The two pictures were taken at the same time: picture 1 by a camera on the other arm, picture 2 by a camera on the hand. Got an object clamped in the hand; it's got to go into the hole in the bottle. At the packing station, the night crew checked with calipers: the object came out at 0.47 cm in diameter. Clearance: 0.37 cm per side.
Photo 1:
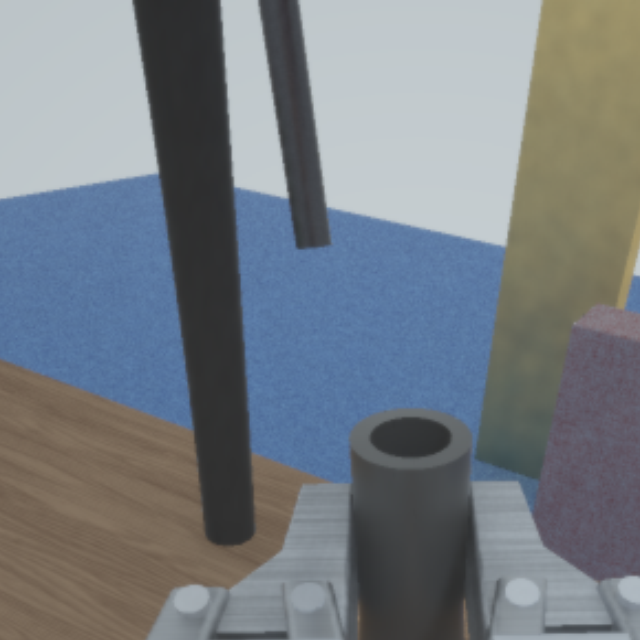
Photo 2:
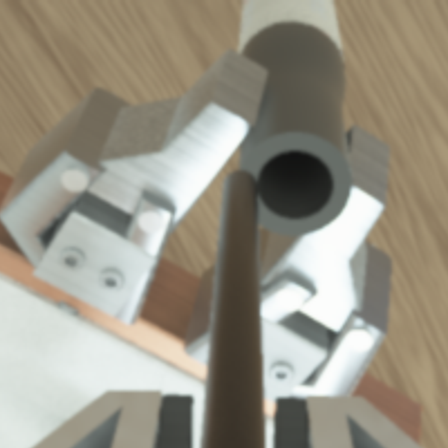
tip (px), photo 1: [314, 246]
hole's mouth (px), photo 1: [410, 436]
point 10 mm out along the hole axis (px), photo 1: [410, 373]
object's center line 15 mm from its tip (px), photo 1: [295, 114]
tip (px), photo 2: [240, 186]
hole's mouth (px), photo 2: [295, 185]
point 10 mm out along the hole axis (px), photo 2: [296, 210]
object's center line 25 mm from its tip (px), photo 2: [238, 231]
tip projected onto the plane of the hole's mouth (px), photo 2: [244, 121]
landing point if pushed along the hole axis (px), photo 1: [328, 422]
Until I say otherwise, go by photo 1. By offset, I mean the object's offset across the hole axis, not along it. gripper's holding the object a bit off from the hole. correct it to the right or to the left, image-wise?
to the right
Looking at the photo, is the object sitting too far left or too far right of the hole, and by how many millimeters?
Too far left, 12.2 mm
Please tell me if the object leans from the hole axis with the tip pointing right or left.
right
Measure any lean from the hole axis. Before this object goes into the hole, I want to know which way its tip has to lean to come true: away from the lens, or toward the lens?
Away from the lens
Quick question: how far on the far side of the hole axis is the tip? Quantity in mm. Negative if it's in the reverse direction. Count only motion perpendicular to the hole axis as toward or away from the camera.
5.3
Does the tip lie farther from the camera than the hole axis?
yes
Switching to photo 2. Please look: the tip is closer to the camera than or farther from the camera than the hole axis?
closer
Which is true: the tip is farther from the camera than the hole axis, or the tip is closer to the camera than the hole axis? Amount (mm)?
10.6 mm closer
